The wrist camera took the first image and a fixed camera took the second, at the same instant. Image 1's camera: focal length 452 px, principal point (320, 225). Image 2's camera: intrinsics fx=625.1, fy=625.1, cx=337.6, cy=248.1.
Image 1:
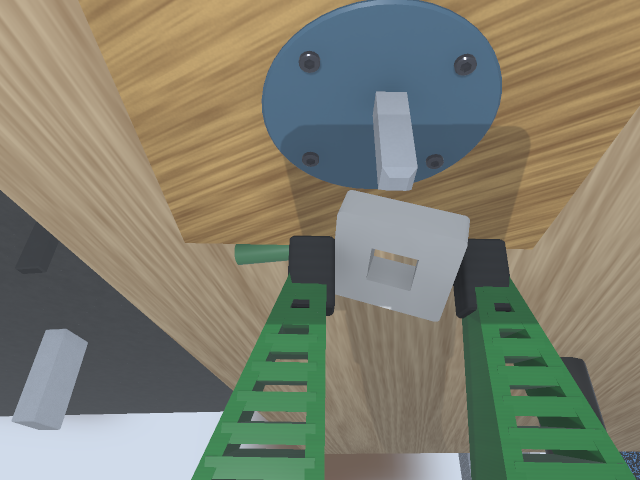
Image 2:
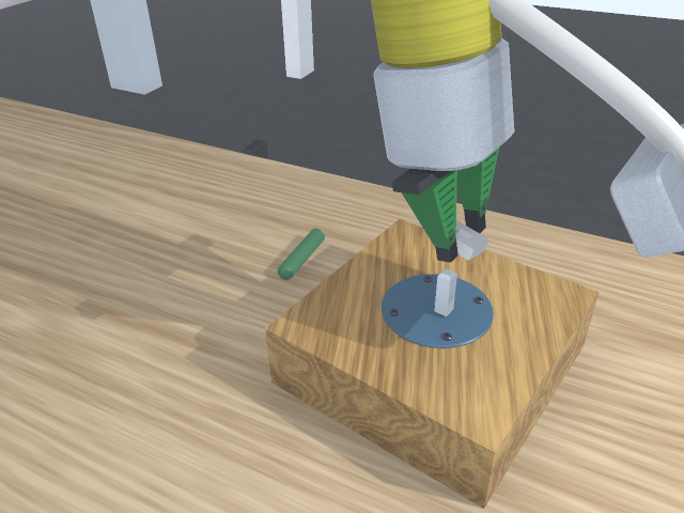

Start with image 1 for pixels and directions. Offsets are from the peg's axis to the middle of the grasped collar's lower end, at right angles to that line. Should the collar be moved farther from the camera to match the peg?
Yes
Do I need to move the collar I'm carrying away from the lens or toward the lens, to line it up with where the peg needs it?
I need to move it away from the lens.
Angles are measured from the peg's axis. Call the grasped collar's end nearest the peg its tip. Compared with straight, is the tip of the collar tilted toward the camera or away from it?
The tip is tilted 17° away from the camera.
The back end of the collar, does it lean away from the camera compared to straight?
No
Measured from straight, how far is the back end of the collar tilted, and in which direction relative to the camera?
17°, toward the camera
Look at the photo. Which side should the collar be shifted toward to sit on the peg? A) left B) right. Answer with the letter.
B
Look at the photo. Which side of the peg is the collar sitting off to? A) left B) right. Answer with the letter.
A
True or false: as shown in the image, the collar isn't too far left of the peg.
False
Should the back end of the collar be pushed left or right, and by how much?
Right, 14°
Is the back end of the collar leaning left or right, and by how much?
Left, 14°
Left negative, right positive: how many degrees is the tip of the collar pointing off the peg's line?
14°
